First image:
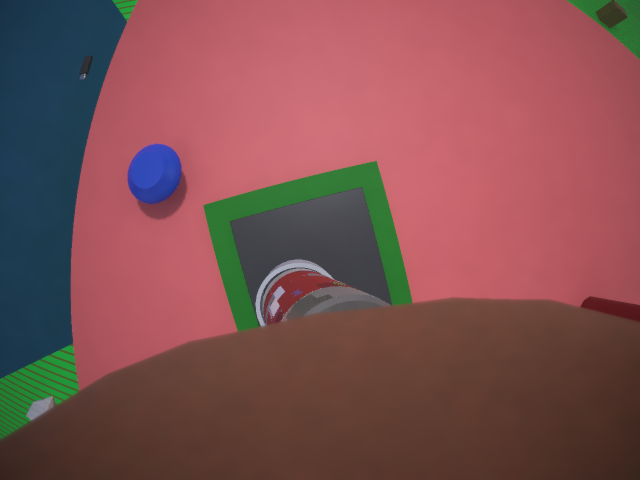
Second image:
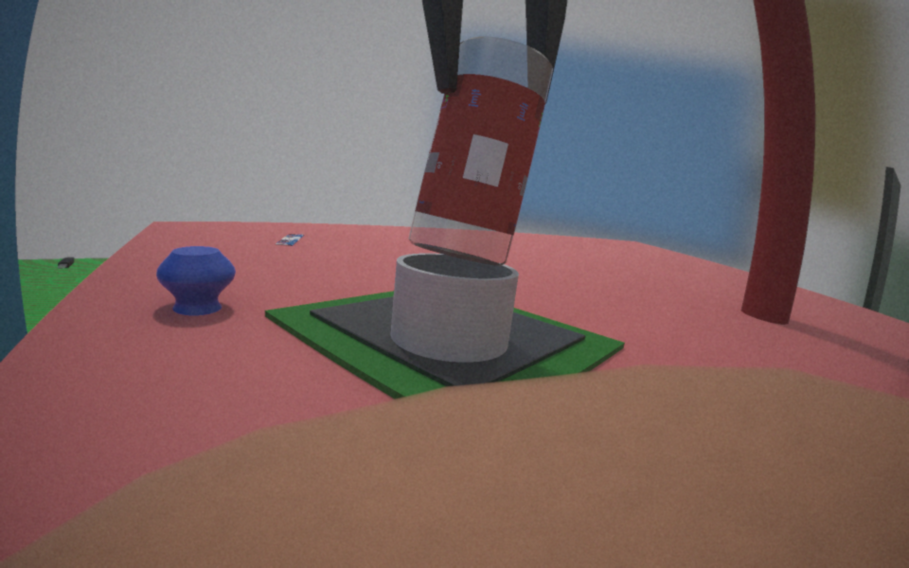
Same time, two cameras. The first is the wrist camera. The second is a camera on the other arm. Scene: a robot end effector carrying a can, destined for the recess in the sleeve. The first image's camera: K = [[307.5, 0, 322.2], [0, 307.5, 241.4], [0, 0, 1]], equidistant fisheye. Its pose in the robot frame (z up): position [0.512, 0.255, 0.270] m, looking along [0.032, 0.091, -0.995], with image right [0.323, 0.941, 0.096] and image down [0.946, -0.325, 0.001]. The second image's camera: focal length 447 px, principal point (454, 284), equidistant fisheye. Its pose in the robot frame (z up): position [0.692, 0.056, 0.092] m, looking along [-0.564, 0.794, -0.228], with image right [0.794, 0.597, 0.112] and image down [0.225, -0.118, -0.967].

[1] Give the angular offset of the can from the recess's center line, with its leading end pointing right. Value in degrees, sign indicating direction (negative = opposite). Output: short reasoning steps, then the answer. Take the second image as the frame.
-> Leading end at (456, 253)
50 mm back along its center line: (479, 161)
If it were straight, that would be at (467, 159)
The difference has a component of 12.0 px right
At about 1.93 px/mm, that's 12.0 / 1.93 = 6.2 mm
Its tail end leans asin(6.2 / 50) = 7° that way, so its leading end points left
Answer: -7

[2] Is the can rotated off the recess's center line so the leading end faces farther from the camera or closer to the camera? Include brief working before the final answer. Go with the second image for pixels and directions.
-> If it were straight, the can would be seen about 81° from end-on
It's seen about 86° from end-on
Its tail end leans 86 - 81 = 5° farther from the camera, so its leading end points closer to the camera
Answer: Closer
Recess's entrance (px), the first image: (299, 306)
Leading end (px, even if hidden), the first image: (299, 305)
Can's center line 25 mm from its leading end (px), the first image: (306, 313)
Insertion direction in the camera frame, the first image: [-0.10, 0.00, 1.00]
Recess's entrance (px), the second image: (457, 265)
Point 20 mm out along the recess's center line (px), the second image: (462, 227)
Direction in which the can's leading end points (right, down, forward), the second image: [-0.24, 0.96, 0.14]
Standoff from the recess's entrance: 5.7 mm
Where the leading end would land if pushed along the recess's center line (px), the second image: (455, 264)
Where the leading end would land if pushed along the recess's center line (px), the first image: (299, 303)
